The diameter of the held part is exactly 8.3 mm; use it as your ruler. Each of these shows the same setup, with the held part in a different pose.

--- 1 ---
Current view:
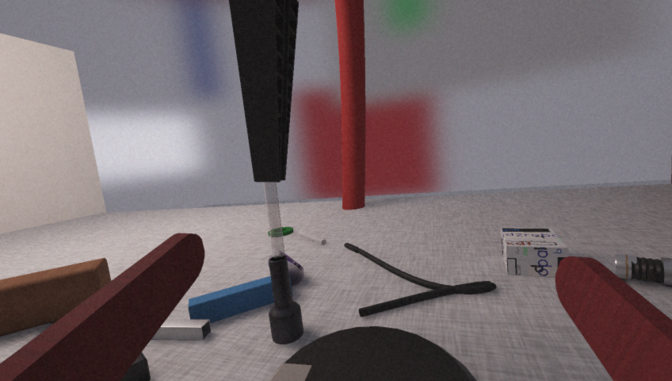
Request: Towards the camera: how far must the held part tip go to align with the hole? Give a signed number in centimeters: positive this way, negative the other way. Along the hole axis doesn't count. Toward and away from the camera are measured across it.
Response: +0.19
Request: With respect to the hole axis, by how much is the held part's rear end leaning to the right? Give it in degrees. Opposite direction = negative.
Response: +1

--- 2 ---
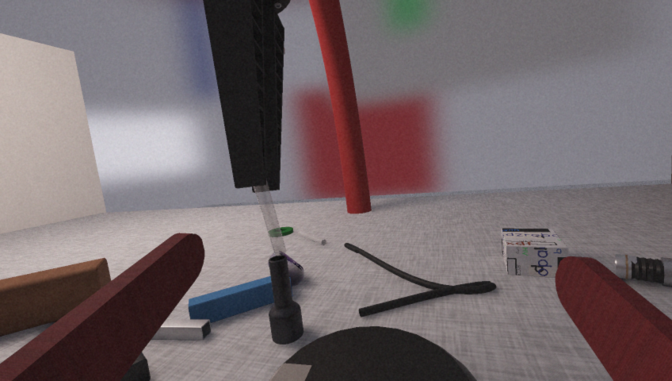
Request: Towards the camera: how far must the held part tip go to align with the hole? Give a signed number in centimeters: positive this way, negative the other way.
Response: +0.62
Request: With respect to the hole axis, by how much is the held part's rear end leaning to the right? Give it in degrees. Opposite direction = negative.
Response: -7

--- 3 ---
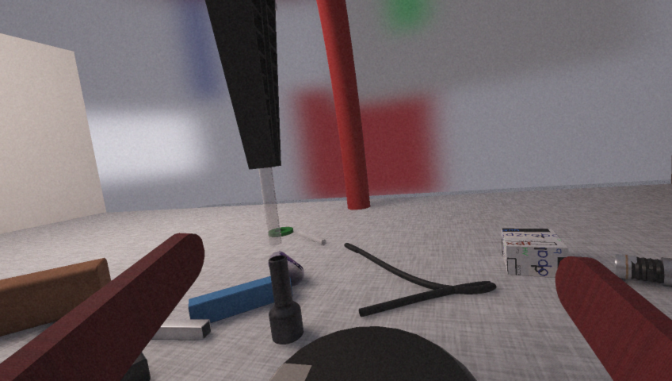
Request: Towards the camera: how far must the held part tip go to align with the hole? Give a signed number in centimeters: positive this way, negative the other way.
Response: 0.00
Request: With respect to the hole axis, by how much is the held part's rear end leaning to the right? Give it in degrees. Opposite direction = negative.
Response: 0

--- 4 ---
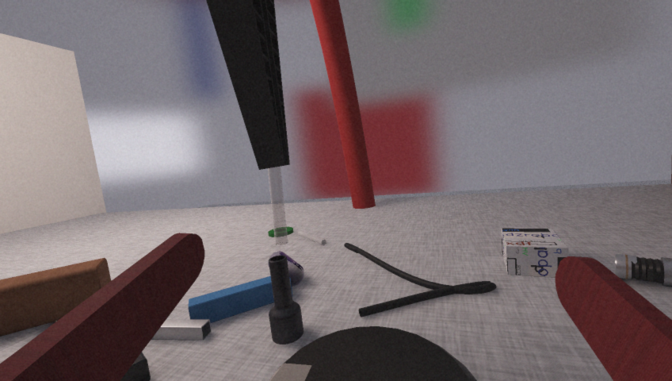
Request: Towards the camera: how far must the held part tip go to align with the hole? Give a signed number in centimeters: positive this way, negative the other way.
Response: -0.14
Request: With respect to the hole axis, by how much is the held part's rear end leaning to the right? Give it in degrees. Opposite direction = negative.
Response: +2
